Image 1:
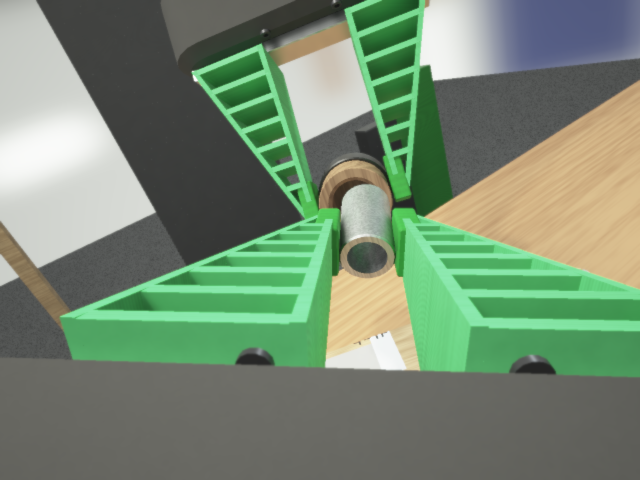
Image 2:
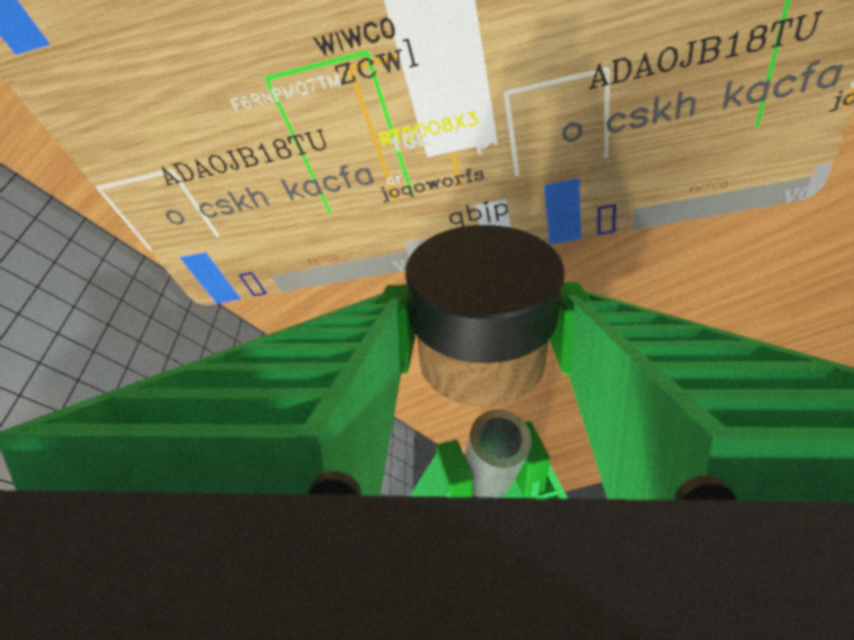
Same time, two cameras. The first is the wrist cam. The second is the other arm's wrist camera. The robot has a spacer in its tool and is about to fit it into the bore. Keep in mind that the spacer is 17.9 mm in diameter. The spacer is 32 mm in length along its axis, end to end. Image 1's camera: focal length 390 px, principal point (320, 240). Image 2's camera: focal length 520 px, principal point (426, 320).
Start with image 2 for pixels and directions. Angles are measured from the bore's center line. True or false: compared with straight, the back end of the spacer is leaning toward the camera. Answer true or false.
false
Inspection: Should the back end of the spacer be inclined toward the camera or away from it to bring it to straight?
The back end should be inclined 13° toward the camera.
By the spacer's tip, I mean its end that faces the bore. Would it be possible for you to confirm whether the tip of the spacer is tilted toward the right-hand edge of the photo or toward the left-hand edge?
It is tilted toward the right-hand edge.
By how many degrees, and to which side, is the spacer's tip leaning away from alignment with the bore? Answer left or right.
6 degrees, right
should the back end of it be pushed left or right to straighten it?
right
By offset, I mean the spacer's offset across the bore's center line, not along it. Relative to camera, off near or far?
Near
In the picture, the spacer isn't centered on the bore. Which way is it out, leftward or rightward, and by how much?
Rightward, 6 mm
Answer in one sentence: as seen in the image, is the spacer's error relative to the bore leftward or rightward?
Its error is rightward.
